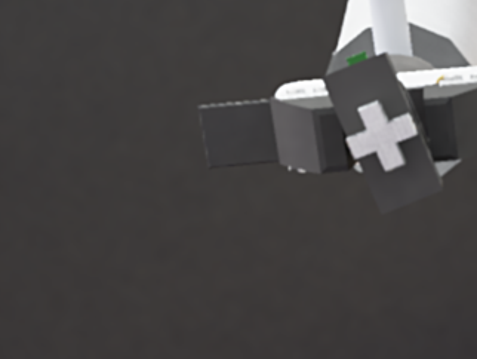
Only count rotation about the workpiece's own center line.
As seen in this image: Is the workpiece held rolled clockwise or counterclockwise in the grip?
Counterclockwise

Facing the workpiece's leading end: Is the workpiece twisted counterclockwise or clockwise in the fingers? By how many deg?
16.3° counterclockwise

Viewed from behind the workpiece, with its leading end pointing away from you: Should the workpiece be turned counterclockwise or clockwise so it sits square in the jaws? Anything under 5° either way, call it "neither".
Counterclockwise

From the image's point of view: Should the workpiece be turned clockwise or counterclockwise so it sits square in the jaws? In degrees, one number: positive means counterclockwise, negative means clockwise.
-16.3
